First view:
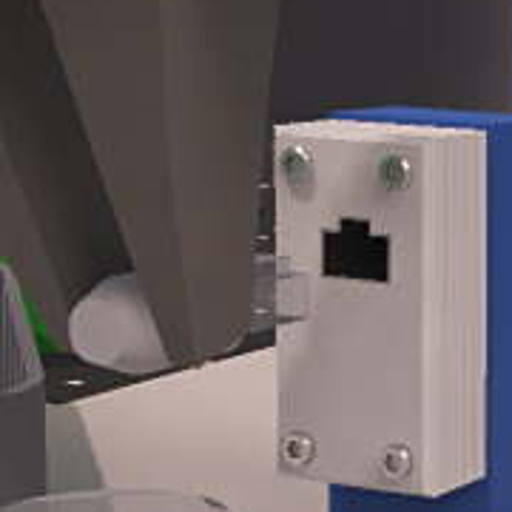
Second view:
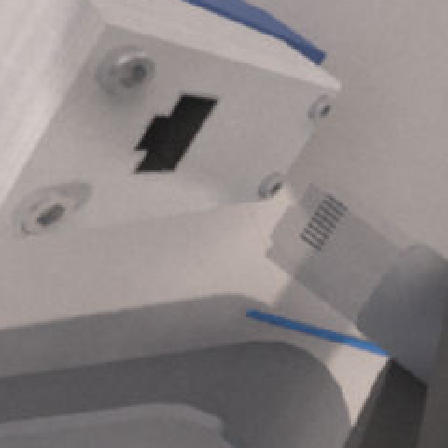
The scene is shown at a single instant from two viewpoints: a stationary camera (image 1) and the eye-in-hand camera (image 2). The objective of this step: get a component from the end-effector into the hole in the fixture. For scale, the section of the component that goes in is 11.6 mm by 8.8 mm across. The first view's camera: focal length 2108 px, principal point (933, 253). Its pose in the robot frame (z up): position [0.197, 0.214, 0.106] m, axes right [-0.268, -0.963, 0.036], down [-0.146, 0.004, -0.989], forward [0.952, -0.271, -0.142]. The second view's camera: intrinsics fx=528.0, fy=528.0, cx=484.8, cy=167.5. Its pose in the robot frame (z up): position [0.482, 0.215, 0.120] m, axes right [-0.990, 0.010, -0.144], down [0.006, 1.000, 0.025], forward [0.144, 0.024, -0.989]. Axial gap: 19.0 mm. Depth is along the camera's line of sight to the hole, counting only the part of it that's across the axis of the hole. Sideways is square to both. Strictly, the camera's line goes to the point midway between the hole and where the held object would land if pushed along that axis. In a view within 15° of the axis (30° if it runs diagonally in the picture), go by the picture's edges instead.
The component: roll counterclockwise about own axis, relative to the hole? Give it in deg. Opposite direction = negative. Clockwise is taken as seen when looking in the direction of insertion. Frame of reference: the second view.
0
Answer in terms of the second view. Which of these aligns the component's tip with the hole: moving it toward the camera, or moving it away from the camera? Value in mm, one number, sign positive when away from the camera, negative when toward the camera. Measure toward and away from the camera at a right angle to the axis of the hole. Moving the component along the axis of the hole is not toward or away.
-3
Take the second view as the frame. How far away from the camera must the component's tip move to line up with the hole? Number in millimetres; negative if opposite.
-3
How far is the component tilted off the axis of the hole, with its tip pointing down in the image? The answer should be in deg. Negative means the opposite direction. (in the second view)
0
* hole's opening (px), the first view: (355, 256)
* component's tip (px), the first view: (277, 292)
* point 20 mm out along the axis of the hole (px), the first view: (273, 273)
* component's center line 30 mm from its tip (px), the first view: (136, 323)
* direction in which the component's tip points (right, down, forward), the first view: [0.34, -0.12, 0.93]
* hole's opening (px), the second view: (177, 134)
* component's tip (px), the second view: (299, 215)
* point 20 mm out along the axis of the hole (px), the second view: (294, 222)
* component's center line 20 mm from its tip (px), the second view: (418, 305)
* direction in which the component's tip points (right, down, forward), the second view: [-0.81, -0.58, 0.10]
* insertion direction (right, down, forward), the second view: [-0.81, -0.58, 0.10]
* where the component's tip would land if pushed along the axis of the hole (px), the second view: (193, 135)
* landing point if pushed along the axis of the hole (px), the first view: (355, 275)
